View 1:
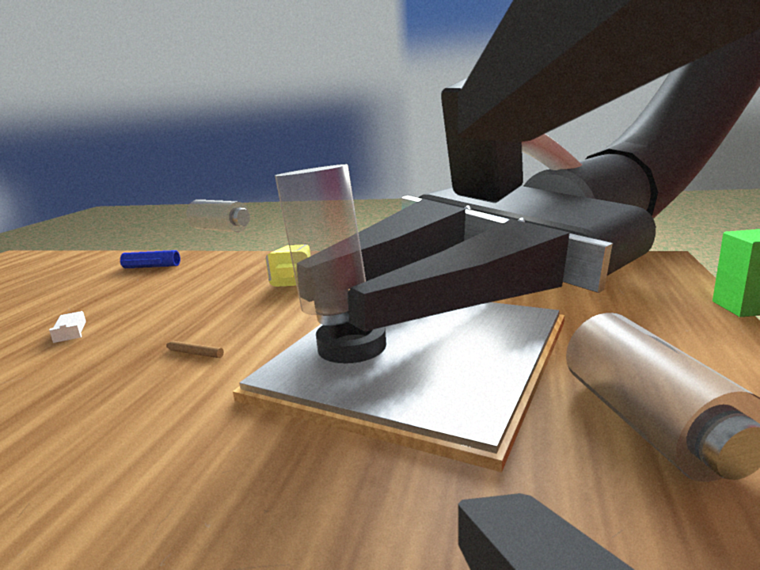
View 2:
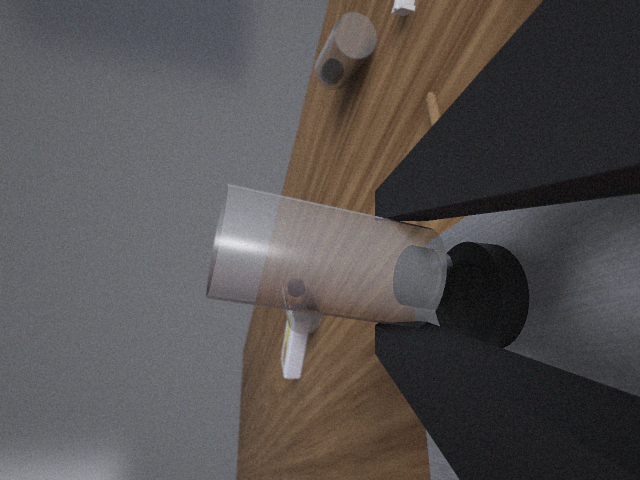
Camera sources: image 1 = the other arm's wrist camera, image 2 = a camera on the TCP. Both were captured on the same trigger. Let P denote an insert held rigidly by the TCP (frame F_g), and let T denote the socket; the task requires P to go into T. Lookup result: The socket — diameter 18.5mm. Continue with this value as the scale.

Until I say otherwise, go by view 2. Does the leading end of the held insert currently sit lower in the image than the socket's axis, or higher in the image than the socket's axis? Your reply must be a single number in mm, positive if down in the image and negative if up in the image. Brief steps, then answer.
Tip at [438, 280], socket at [463, 294]
Gap along the axis ≈ 5.7 mm
Pushed straight in, it lands at [456, 281]
Its miss has a component of 12.3 px up in the image
Scale that way ≈ 3.67 px/mm
Offset = 12.3 / 3.67 = 3.4 mm
So: -3.4
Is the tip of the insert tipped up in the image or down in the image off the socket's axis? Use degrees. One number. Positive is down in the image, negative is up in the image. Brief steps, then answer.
Tip at [438, 280]
50 mm back along its center line: [256, 247]
If it were straight, that would be at [254, 267]
The difference has a component of 19.6 px up in the image
At about 4.13 px/mm, that's 19.6 / 4.13 = 4.7 mm
Its tail end leans asin(4.7 / 50) = 5° that way, so its tip points down in the image
So: 5
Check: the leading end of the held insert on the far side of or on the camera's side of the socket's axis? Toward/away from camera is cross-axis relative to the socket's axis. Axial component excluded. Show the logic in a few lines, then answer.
View 2: tip at [438, 280], socket at [463, 294]
View 1: tip at [337, 318], socket at [350, 330]
Let g be the gap along the axis, d the offset away from view 2's camera, and s the offset downward in view 2
s ≈ -3.3 mm
In view 2 it looks 6.5 mm out along the axis: 0.81 g + 0.59 d + 0.01 s = 6.5
In view 1 it looks 5.3 mm out along the axis: 0.91 g - 0.27 d - 0.32 s = 5.3
Solving: g = 5.6 mm, d = 3.3 mm
So: Far side
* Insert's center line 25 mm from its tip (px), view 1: [327, 258]
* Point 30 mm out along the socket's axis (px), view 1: [343, 260]
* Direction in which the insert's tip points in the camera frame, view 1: [0.14, 0.95, 0.27]
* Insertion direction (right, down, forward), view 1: [0.07, 0.94, 0.34]
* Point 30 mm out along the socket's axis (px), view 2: [358, 288]
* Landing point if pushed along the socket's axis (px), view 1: [339, 331]
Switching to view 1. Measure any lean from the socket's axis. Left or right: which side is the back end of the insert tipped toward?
Left
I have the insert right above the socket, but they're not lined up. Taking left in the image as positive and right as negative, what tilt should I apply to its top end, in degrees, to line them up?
-4°
